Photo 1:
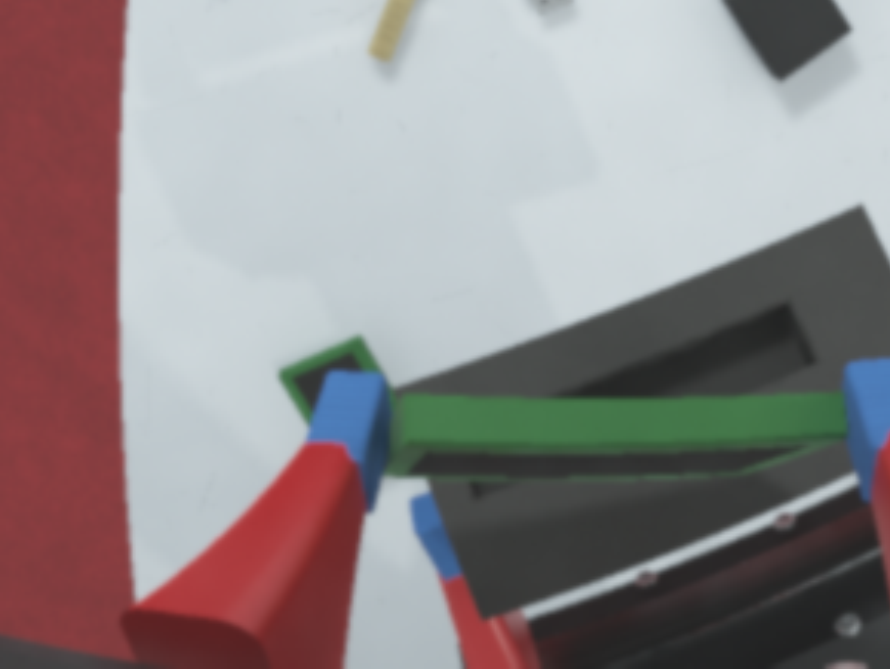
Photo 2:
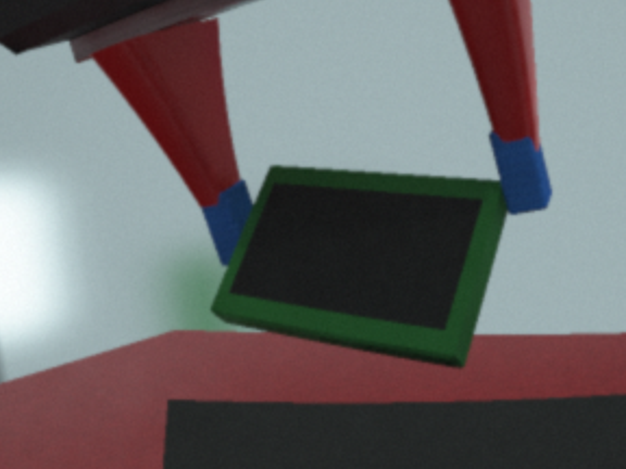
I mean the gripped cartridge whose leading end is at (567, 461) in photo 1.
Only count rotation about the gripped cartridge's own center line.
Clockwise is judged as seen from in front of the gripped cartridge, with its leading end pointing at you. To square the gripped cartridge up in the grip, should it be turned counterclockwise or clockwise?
Counterclockwise

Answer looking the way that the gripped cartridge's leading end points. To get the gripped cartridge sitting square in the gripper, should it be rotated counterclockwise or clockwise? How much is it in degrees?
Clockwise, 2°
